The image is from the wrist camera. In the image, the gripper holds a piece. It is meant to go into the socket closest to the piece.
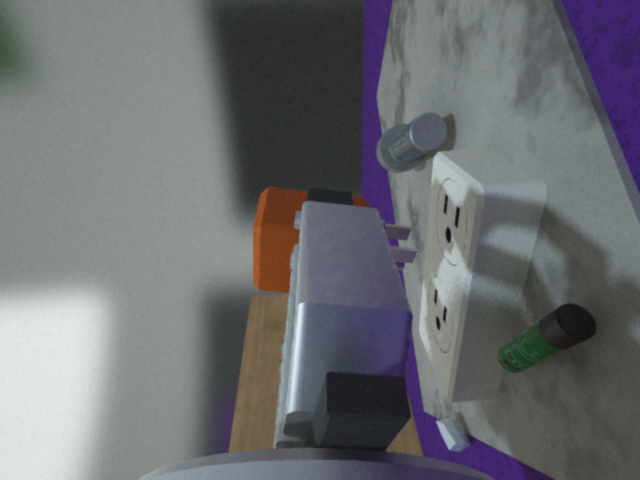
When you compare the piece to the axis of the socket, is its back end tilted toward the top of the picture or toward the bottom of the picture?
up
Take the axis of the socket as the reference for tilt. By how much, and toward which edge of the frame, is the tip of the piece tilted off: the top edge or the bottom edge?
10° toward the bottom edge
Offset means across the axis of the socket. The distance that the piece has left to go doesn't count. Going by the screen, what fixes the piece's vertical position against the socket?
Bring it higher
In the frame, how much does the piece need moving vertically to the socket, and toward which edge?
11 mm, toward the top edge
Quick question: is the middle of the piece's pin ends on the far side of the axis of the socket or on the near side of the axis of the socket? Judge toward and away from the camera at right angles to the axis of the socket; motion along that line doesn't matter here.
near side
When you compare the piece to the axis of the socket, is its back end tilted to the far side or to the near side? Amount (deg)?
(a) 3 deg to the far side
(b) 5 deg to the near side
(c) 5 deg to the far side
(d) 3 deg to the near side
b
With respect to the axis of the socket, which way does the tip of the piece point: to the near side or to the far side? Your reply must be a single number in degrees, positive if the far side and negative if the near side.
5
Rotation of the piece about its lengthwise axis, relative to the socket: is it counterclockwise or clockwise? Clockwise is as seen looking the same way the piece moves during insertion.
clockwise
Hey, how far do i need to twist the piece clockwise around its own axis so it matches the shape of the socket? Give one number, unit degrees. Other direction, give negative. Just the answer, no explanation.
-14
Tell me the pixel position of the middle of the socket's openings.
(449, 222)
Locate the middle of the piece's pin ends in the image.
(408, 253)
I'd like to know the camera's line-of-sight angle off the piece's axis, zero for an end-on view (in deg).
71
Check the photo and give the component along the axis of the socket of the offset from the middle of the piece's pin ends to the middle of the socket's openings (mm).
19
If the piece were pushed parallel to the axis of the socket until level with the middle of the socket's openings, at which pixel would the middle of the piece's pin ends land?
(455, 250)
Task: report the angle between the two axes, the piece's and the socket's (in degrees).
11
